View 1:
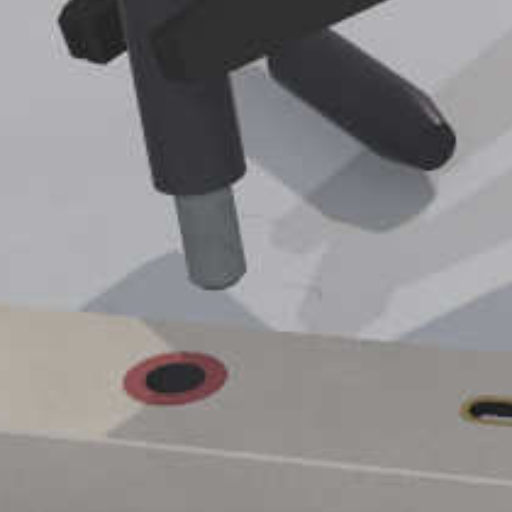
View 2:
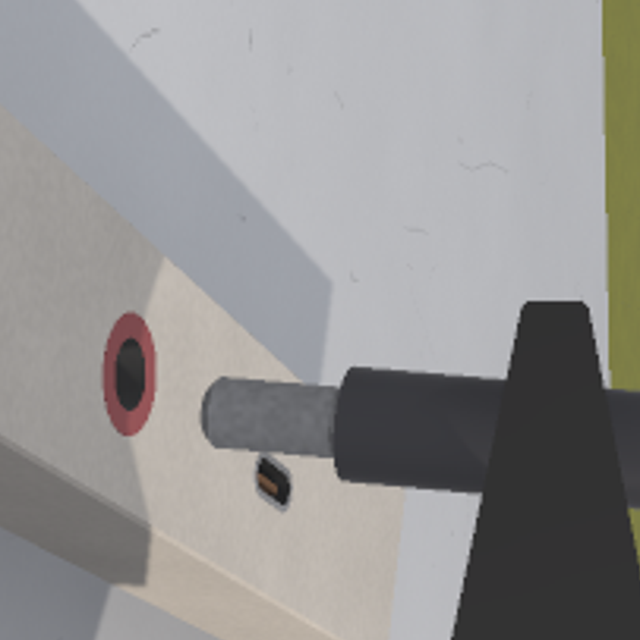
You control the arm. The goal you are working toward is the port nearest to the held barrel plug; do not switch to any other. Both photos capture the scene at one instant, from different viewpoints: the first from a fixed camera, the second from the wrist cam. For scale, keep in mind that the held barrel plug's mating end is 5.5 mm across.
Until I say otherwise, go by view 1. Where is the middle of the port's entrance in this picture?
(175, 378)

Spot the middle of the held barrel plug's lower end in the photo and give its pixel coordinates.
(219, 281)

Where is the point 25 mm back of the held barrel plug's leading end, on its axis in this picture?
(174, 37)

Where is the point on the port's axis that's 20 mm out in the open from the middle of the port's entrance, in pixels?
(154, 192)

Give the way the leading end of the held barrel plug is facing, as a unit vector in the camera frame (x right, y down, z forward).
[0.13, 0.91, 0.39]

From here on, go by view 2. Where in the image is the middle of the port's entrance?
(130, 374)

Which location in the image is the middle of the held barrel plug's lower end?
(208, 411)

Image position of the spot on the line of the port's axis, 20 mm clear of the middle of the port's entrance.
(370, 379)

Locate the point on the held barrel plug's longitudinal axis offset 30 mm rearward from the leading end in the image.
(596, 446)

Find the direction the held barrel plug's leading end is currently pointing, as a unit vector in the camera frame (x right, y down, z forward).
[-0.99, -0.09, 0.12]

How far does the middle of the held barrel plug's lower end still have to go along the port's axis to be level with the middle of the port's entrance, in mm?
9 mm

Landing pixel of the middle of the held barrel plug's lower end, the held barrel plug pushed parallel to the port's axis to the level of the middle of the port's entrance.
(102, 408)

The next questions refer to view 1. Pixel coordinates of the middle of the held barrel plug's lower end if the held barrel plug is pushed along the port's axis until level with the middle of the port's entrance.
(227, 361)

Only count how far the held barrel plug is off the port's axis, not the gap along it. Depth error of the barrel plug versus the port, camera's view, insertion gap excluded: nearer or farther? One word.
farther

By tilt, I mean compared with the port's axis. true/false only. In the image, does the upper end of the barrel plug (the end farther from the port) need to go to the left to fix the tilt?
false

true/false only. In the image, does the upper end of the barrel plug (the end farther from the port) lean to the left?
true

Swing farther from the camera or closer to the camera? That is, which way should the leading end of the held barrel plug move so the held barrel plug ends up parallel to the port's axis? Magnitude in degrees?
Farther, 4 degrees

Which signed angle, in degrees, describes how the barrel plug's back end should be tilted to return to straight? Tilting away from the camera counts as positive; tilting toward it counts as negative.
-4°

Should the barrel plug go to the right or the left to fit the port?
It should go to the left.

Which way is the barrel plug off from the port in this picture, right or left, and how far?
Right, 5 mm

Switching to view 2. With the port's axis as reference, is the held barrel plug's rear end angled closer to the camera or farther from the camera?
Farther

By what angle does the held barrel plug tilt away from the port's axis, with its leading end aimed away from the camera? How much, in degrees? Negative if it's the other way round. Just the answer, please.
-5
